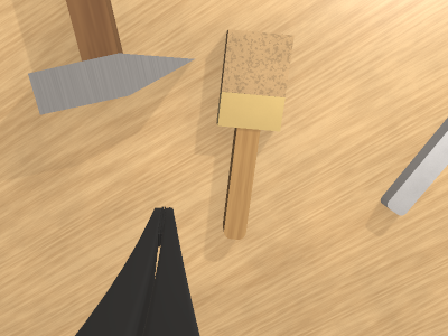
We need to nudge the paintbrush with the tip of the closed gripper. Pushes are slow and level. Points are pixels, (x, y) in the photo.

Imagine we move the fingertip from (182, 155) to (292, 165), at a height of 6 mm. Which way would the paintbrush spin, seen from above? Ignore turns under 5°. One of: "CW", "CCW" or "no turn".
CCW
